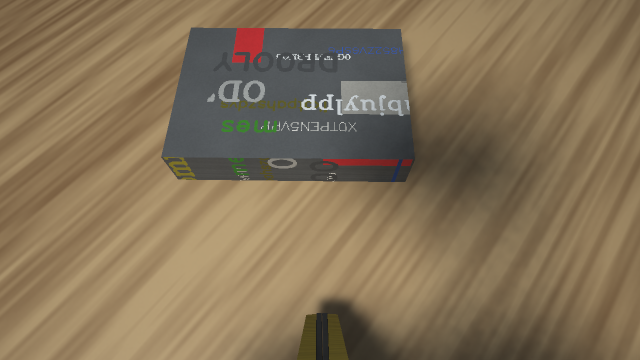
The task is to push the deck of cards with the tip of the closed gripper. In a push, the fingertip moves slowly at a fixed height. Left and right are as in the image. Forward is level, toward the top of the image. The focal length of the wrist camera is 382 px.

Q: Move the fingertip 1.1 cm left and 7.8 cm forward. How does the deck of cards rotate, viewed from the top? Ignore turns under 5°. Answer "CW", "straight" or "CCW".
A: straight

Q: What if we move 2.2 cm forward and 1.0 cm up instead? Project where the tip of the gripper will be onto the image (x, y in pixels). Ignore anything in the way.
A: [321, 249]

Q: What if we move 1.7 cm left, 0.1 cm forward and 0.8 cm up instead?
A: [270, 315]
